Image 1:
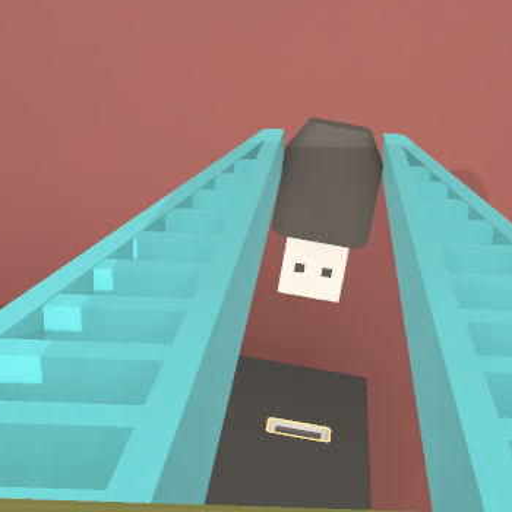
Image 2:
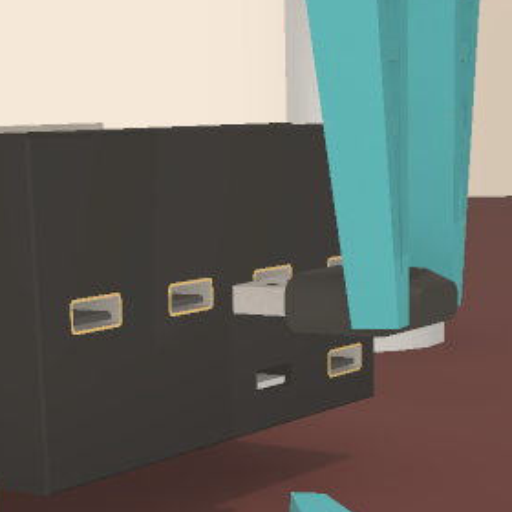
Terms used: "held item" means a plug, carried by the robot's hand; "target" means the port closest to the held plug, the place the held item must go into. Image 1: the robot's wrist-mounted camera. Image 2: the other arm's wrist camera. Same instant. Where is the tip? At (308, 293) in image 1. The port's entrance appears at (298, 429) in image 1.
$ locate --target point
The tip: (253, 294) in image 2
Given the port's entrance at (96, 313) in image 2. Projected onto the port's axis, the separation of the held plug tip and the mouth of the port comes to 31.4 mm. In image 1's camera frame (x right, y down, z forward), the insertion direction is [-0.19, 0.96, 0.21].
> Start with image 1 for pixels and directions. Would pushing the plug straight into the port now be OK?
Not yet. Shift the plug 3.3 mm right and 4.2 mm farther from the camera. Then guide it straight in.
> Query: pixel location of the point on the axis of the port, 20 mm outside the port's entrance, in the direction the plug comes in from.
(316, 341)
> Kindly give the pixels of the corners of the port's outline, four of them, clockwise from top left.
(270, 418), (328, 428), (327, 441), (268, 430)
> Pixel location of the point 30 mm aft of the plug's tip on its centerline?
(336, 145)
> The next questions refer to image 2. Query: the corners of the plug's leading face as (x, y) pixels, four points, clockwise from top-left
(231, 285), (274, 276), (274, 304), (232, 313)
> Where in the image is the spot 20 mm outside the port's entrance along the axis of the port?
(186, 319)
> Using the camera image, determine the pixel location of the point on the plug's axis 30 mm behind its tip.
(415, 302)
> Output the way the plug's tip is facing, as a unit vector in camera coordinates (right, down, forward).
[-0.78, -0.14, 0.61]
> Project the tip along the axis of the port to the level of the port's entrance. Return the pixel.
(108, 288)
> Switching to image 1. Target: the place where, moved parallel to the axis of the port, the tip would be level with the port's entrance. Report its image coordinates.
(280, 437)
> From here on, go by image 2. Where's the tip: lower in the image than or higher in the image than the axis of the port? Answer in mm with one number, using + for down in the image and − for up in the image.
-4.5
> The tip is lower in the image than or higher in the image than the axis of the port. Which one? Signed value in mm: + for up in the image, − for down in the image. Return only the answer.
4.5
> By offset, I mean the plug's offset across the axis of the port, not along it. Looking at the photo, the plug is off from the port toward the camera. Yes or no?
No
